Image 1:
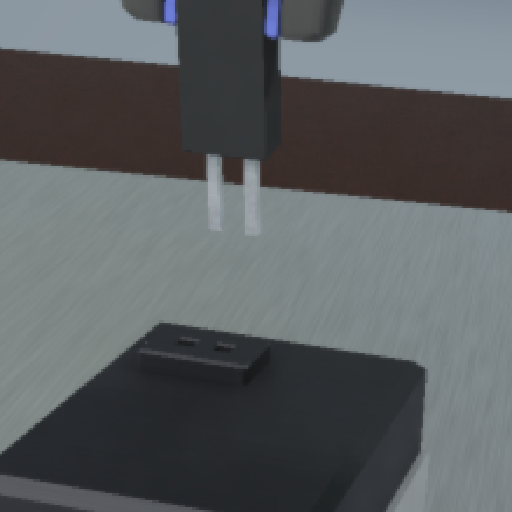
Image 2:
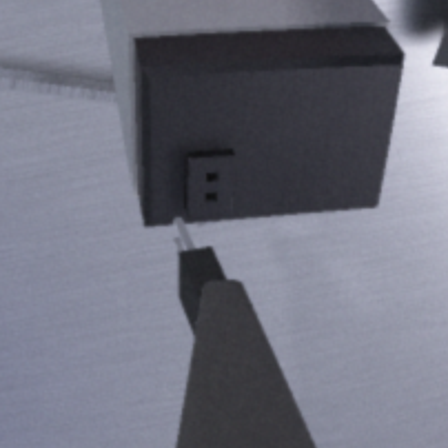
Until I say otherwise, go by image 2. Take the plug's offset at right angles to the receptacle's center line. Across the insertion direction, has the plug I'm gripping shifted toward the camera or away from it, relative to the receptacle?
It has shifted toward the camera.
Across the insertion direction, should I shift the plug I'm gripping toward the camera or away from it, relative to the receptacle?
I should shift it away from the camera.
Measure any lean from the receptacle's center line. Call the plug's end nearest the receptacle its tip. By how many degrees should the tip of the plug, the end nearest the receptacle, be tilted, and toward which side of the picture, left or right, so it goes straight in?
7° to the right
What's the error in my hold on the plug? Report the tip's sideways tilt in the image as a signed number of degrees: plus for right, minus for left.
-7°
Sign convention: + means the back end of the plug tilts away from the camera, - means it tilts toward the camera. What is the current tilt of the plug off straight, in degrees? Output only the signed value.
+2
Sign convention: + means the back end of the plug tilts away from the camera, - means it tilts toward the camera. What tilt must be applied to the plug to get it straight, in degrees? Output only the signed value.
-2
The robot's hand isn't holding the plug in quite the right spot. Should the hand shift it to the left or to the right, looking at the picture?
It should shift it to the right.
